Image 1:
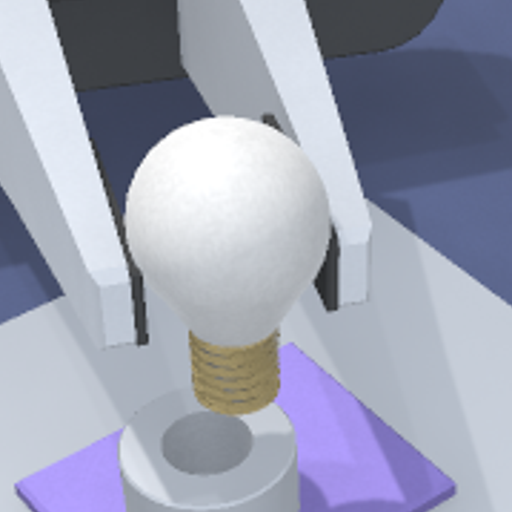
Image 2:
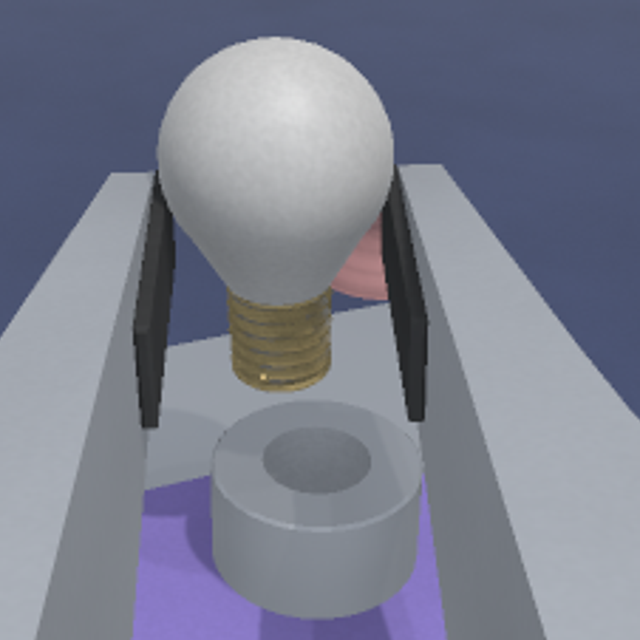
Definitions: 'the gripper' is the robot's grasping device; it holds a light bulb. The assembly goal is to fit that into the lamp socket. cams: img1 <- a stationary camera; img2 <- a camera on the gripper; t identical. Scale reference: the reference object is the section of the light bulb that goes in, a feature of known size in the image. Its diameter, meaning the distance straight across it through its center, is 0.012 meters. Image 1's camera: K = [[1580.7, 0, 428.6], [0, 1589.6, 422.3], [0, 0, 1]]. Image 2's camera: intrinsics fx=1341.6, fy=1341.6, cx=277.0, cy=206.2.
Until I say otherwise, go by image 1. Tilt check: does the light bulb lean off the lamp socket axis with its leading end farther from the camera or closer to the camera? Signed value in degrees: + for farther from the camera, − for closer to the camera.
-2

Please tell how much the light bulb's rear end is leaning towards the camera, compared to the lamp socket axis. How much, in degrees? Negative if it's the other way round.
-2

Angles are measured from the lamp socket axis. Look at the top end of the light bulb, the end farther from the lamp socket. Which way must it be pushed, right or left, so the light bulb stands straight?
Left

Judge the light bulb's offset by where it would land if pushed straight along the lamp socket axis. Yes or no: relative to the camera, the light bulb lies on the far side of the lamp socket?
No

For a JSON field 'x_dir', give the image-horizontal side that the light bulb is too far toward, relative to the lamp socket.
right

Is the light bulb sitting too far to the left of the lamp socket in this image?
No
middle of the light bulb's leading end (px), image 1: [236, 388]
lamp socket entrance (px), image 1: [207, 442]
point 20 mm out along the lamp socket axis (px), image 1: [195, 333]
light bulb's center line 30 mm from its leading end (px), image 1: [227, 200]
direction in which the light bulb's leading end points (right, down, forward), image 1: [-0.04, 0.75, 0.66]
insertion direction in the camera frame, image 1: [-0.02, 0.72, 0.69]
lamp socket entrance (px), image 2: [316, 459]
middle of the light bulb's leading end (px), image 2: [281, 365]
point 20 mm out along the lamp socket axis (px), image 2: [321, 313]
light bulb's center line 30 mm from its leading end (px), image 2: [275, 130]
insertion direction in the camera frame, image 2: [-0.01, 0.89, 0.45]
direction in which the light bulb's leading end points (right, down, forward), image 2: [0.02, 0.88, 0.47]
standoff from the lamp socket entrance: 11.4 mm
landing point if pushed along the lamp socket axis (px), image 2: [280, 445]
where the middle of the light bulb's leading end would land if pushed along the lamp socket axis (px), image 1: [241, 449]
